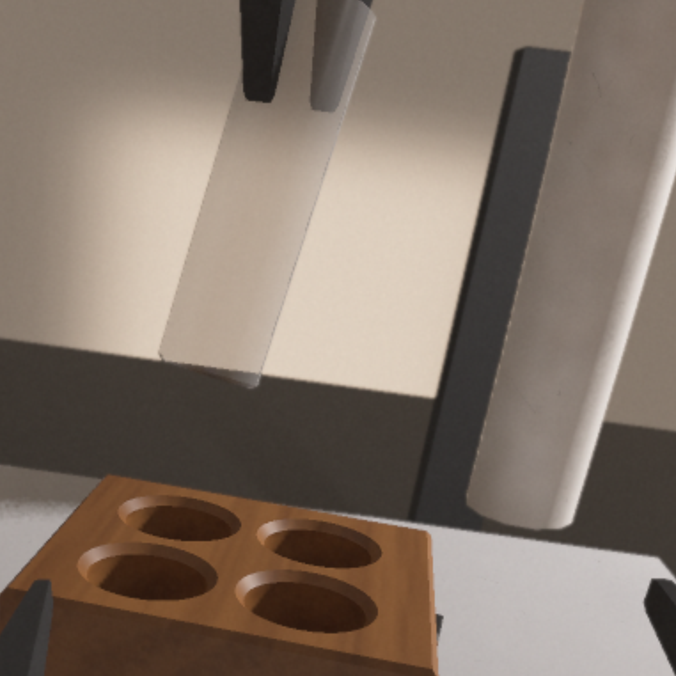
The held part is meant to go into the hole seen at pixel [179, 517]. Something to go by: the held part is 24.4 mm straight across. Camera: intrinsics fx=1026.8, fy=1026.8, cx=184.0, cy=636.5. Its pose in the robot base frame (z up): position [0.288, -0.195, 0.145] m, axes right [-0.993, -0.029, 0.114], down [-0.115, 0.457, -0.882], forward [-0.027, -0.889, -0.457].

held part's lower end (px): (206, 374)
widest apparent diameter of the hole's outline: 107 px
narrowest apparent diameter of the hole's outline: 38 px
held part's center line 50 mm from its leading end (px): (275, 151)
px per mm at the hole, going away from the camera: 1.5
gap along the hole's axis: 0.0308 m
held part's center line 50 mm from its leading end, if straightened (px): (235, 138)
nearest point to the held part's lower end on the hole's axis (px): (195, 387)
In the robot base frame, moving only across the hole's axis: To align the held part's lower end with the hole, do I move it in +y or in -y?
+y
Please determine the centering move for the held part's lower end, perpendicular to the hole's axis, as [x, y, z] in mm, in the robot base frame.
[2.3, 13.9, 0.0]
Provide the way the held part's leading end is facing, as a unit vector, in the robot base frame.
[0.18, 0.19, -0.96]
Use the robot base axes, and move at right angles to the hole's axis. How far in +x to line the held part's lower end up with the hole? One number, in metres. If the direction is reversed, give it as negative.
0.0023
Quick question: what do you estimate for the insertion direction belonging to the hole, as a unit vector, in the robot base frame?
[0.00, 0.00, -1.00]
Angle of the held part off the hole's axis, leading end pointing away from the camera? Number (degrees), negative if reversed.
-11.2
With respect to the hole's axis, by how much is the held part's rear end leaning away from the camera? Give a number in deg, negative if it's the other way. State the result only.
11.2
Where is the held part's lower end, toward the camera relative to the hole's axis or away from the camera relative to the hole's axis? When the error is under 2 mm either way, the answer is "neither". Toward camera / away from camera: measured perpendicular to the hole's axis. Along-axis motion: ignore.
away
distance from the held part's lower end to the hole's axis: 0.0141 m
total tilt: 15.2°
